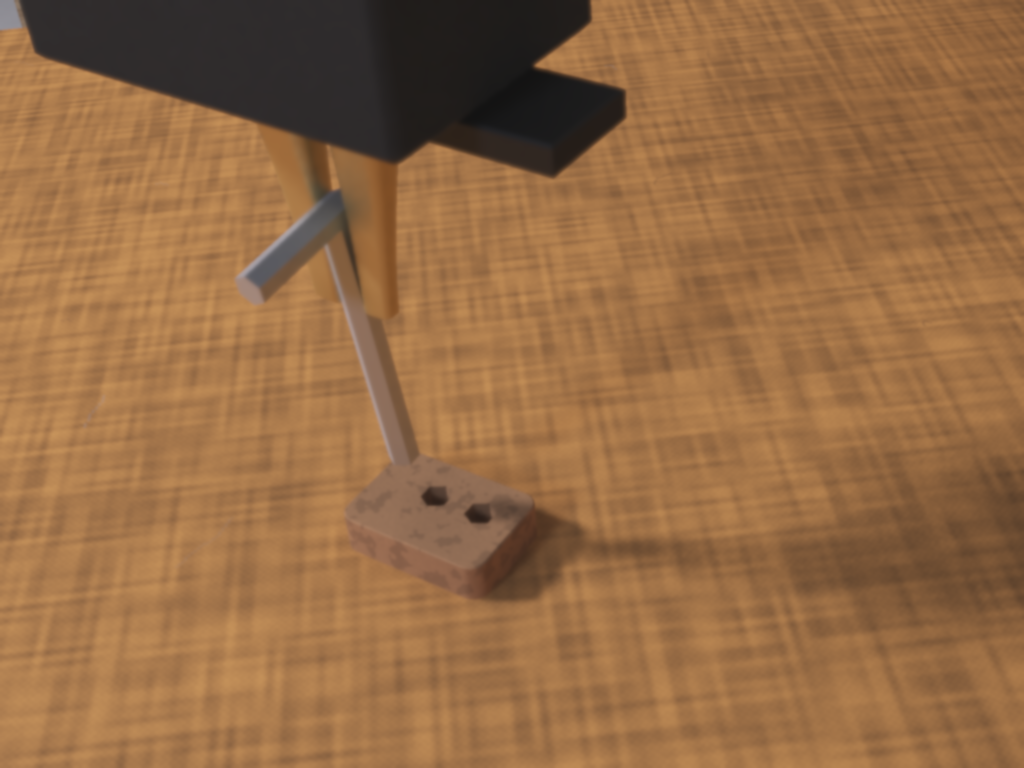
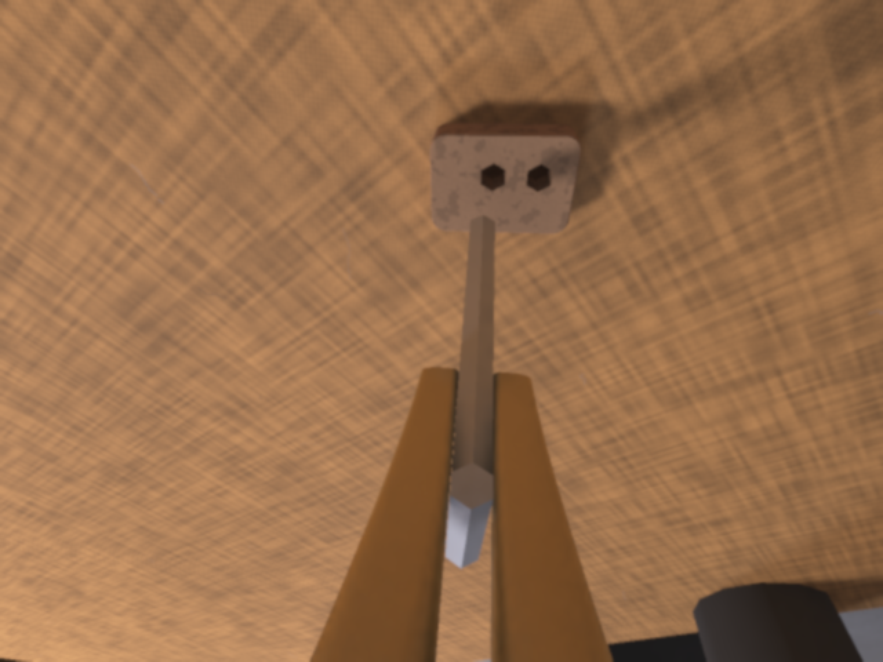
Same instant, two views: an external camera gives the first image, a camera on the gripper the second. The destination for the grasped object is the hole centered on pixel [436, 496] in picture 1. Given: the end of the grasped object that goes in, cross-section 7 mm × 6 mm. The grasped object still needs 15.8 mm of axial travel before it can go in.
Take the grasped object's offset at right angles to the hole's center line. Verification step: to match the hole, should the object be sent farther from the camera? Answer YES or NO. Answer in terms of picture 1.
YES
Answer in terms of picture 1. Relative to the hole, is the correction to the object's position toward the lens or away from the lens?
Away from the lens
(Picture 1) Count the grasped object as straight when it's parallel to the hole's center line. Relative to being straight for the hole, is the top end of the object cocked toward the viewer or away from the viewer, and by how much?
Toward the viewer, 6°
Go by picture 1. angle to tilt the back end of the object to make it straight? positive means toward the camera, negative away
-6°
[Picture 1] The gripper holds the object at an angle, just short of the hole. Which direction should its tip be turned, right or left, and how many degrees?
Left, 5 degrees
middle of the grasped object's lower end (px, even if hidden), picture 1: (404, 456)
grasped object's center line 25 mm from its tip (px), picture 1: (381, 376)
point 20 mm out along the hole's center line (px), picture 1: (427, 429)
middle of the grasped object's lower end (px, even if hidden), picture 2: (482, 225)
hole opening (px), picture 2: (493, 177)
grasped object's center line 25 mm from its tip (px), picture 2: (479, 294)
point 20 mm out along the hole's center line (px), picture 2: (493, 210)
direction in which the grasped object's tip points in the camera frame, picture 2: [0.09, -0.74, 0.67]
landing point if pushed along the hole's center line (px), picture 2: (483, 199)
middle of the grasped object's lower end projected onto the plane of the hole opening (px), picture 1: (413, 508)
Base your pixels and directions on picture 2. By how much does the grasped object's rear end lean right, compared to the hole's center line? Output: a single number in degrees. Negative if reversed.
0
